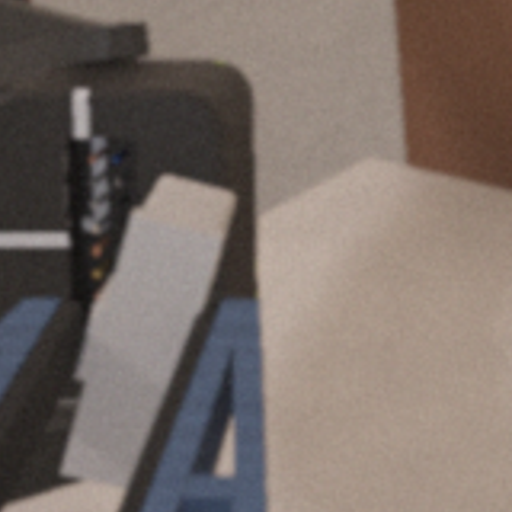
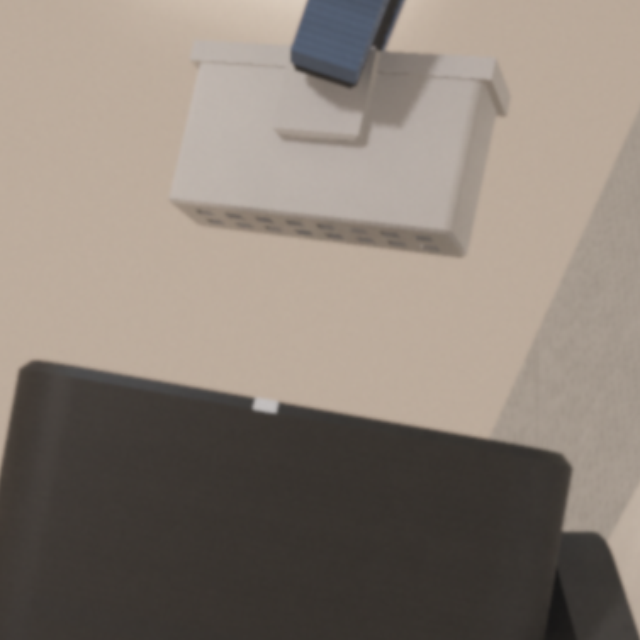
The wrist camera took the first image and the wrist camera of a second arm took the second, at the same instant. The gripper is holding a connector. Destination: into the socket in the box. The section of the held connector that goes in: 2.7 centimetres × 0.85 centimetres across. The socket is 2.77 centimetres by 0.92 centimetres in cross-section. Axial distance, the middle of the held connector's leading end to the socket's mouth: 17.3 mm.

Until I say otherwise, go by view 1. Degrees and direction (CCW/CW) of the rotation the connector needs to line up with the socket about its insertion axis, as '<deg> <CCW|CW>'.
17.0 CCW
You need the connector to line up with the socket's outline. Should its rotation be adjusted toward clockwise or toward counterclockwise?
It should be adjusted toward counterclockwise.
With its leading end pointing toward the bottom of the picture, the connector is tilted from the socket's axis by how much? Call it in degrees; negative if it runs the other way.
-2.0
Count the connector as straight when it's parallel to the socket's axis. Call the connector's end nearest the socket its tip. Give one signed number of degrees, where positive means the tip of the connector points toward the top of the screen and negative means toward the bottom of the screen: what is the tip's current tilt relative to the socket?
2.0
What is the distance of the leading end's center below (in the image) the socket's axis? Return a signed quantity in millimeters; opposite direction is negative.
-0.1
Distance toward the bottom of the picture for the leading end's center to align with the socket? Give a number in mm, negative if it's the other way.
0.1
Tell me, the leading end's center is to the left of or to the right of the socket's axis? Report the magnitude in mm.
Right, 12.6 mm
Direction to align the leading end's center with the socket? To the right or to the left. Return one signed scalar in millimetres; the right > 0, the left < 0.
-12.6
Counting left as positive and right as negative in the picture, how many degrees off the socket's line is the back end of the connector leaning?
-3.9°
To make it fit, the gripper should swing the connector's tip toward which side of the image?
Right
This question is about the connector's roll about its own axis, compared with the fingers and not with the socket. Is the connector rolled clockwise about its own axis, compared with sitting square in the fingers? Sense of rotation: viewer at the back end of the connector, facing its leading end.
Yes
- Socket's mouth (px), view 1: (104, 243)
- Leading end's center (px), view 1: (168, 293)
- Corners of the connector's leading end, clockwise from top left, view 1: (162, 173), (237, 193), (175, 410), (101, 392)
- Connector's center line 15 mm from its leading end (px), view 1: (141, 354)
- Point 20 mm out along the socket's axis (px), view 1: (49, 303)
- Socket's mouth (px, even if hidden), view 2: (278, 408)
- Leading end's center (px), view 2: (314, 229)
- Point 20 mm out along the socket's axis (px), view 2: (321, 171)
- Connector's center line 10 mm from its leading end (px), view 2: (337, 126)
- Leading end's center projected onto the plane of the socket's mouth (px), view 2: (281, 413)
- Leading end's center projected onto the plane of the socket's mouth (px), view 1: (203, 243)
